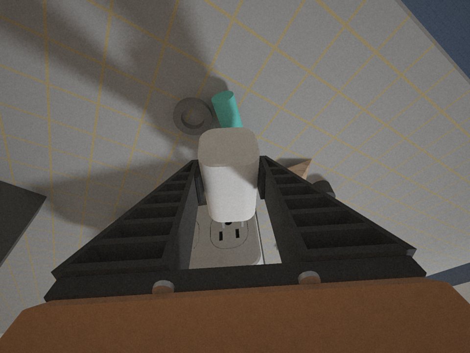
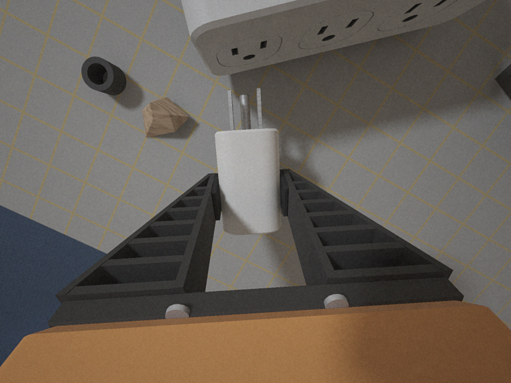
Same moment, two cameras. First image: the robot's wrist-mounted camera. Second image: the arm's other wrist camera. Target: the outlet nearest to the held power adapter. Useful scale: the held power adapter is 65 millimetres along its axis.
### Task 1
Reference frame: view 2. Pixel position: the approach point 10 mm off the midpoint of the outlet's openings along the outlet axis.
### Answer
(253, 75)

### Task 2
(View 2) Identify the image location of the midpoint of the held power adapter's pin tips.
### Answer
(244, 92)

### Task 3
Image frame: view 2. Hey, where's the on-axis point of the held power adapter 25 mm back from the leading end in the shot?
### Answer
(247, 146)

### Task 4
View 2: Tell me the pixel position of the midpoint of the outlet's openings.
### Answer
(249, 52)

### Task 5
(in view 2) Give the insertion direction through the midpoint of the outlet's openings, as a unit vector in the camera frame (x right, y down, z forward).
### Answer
[-0.22, -0.95, -0.21]

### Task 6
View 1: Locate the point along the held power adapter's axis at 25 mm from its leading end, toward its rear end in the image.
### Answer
(231, 195)

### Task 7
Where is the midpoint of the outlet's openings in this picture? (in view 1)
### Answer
(228, 228)

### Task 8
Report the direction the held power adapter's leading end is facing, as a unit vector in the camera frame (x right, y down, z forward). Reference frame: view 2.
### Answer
[-0.06, -0.98, -0.21]

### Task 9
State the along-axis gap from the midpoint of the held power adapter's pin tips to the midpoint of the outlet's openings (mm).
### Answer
16.2 mm

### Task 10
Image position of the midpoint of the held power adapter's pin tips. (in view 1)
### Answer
(232, 217)

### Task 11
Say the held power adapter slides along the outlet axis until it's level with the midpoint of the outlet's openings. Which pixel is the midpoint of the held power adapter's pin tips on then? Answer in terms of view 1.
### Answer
(236, 228)

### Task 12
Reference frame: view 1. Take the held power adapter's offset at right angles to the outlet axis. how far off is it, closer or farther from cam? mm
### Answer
closer, 2.7 mm

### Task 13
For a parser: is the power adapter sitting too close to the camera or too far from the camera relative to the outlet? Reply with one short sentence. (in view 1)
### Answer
It is too close to the camera.

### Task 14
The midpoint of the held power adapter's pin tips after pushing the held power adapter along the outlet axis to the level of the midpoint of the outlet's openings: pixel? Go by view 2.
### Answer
(236, 54)

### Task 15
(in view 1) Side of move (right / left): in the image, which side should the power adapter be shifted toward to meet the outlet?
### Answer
Left

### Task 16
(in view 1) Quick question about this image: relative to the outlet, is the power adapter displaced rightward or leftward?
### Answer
It's displaced rightward.

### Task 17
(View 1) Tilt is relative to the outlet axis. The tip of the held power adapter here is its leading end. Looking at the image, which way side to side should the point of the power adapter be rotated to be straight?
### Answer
Right
